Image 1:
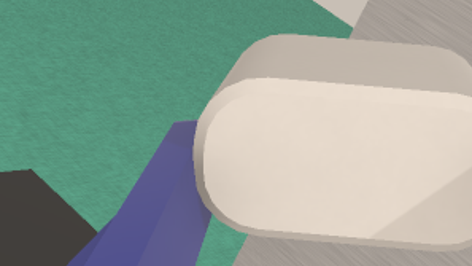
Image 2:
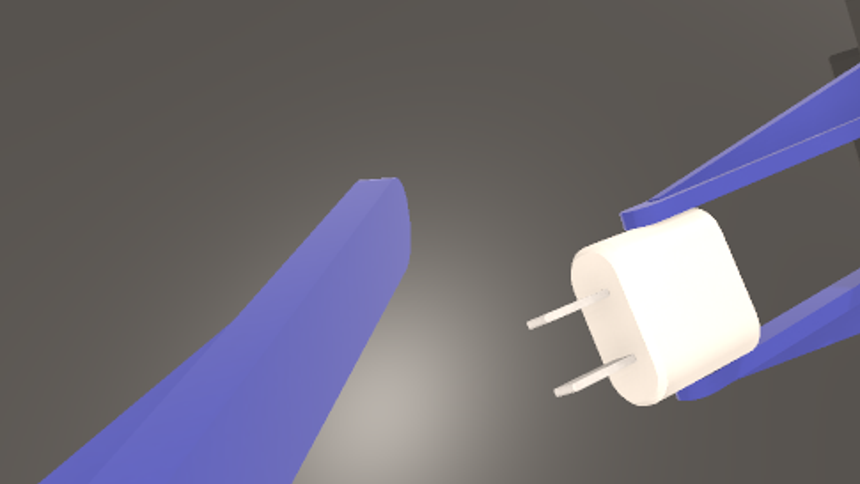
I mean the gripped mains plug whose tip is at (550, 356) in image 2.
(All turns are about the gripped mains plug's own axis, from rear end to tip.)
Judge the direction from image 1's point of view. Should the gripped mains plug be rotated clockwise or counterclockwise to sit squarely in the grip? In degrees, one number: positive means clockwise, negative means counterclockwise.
-9

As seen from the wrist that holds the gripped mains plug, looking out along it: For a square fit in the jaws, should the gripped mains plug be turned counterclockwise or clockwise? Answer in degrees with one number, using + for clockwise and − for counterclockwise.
-9
